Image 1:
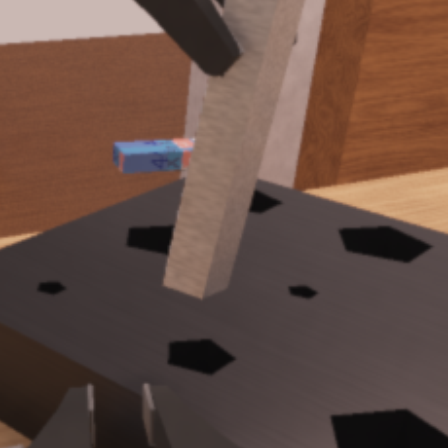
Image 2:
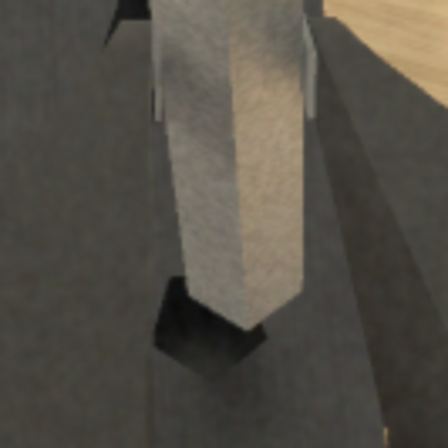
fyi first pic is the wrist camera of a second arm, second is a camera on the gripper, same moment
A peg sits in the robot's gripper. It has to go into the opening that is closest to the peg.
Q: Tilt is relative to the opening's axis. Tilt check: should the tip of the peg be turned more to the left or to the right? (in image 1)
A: right
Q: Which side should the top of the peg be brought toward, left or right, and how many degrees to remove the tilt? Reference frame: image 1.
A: Left, 6.4°
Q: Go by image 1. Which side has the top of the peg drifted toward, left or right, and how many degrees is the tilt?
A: Right, 6.4°
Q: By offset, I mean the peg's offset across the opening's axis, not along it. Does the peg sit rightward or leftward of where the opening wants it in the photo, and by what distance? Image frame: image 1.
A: Leftward, 3.9 mm
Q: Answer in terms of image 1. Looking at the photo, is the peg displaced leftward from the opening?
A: Yes
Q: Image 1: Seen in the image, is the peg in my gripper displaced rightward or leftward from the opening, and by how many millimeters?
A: Leftward, 3.9 mm
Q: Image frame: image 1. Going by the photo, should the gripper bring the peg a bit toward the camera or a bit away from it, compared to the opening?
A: A bit away from the camera, 3.4 mm.
